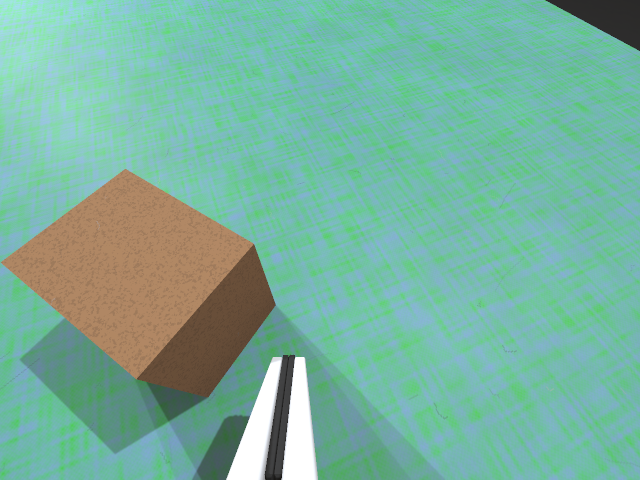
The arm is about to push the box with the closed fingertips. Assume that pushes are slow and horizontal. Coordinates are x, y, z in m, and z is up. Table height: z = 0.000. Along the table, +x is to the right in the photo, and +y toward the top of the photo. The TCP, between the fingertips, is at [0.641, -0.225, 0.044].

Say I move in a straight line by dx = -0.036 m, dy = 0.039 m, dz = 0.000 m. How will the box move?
It slides, and turns counterclockwise by about 20° (seen from above).

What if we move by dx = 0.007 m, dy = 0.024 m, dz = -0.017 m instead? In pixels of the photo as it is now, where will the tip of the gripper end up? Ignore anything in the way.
[313, 315]

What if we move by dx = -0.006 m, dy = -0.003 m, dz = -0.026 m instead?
[279, 387]

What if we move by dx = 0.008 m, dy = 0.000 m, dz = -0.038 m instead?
[315, 383]

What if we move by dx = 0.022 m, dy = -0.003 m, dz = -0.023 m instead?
[348, 386]
